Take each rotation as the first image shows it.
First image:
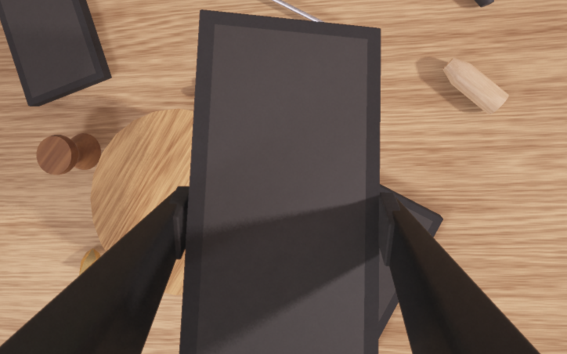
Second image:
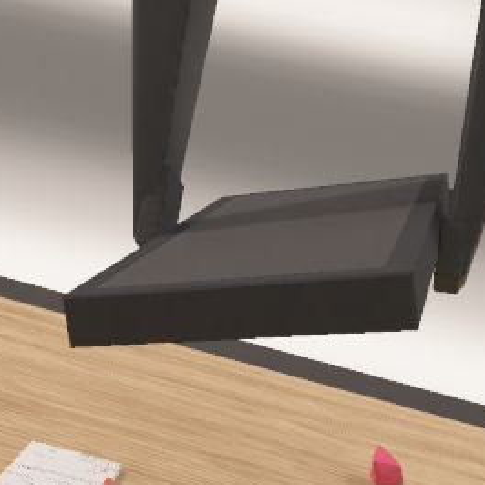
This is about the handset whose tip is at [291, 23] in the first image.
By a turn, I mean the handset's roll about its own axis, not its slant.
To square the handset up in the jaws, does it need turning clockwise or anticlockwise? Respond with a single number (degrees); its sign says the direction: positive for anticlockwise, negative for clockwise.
11
